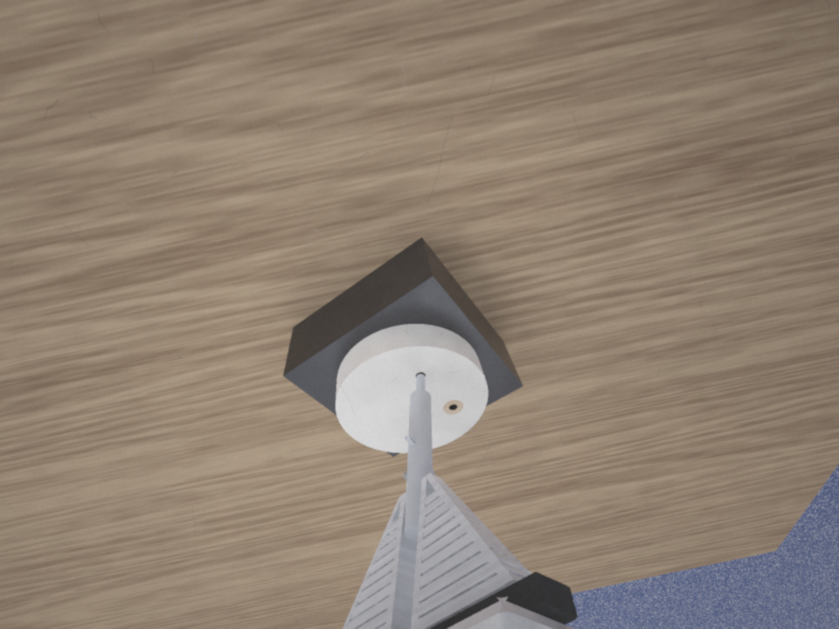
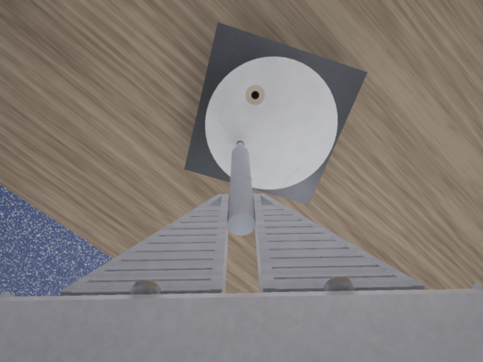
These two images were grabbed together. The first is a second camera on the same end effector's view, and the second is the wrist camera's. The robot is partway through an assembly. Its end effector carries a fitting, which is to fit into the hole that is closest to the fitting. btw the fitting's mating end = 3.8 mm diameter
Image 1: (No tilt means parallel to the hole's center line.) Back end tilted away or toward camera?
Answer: toward
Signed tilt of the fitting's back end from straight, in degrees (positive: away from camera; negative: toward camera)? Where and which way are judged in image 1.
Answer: -4°
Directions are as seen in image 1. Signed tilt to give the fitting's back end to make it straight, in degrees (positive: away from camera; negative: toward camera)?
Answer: +4°
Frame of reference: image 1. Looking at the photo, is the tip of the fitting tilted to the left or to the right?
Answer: To the right.
